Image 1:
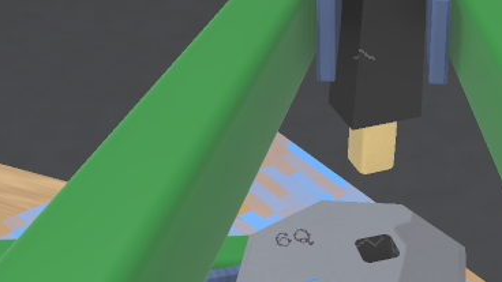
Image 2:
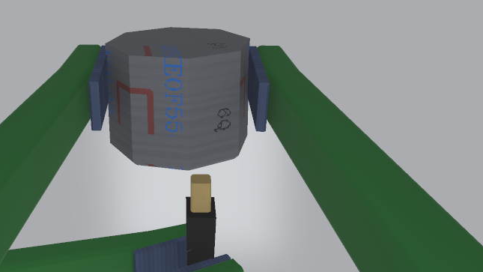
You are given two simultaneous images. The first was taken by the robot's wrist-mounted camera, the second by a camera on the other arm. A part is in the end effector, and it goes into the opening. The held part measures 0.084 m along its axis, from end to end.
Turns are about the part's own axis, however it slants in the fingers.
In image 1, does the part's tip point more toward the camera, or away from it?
Away

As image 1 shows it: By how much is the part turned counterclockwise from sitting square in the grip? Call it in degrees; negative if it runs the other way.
27

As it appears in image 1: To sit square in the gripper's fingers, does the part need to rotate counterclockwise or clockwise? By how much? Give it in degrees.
27° clockwise

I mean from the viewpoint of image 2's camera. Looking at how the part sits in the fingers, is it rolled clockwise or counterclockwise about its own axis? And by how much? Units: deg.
27° clockwise

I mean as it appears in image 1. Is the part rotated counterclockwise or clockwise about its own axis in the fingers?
Counterclockwise
